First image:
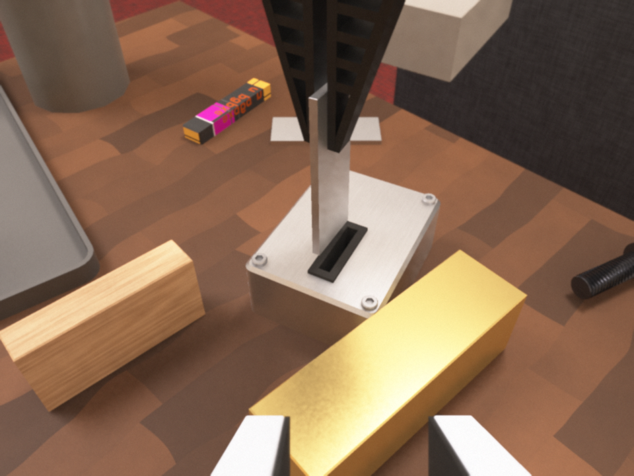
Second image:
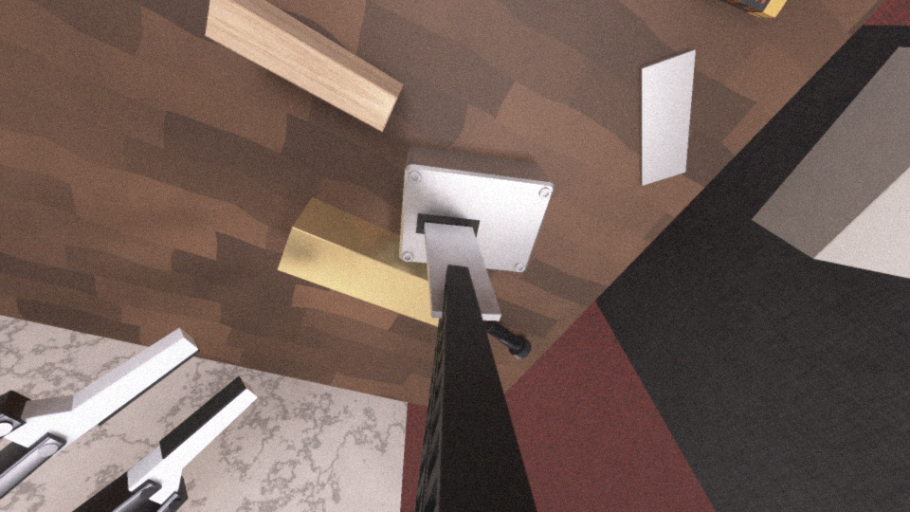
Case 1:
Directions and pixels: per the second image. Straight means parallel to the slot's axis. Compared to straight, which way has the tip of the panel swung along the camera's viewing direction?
Away from the camera
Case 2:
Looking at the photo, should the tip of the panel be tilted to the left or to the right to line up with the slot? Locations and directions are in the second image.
To the right.
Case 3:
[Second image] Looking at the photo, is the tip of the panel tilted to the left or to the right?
To the left.
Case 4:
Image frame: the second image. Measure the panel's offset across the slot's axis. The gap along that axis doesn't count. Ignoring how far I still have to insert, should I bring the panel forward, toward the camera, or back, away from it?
I should bring it back.
